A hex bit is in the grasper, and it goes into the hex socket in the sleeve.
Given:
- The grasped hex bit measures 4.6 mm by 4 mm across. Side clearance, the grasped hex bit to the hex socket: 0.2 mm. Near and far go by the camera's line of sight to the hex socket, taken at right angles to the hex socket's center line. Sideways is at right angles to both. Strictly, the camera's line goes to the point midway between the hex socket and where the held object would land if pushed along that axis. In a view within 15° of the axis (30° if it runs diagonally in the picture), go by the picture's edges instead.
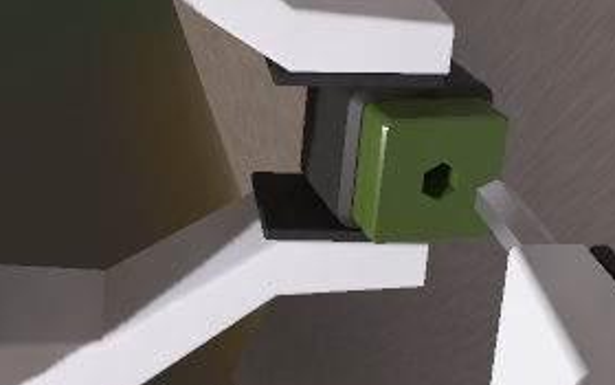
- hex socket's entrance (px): (440, 181)
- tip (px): (493, 197)
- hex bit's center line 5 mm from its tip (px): (509, 217)
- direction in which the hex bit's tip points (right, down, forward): [0.01, -0.38, 0.93]
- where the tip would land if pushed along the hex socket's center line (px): (446, 155)
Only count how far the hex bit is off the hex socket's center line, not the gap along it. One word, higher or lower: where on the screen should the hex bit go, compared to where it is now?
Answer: lower
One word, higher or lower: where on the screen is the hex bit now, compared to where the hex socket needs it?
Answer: higher
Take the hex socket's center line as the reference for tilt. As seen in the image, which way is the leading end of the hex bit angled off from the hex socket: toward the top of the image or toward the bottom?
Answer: top
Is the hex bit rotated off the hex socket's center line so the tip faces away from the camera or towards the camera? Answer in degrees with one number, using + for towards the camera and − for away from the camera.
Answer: -5
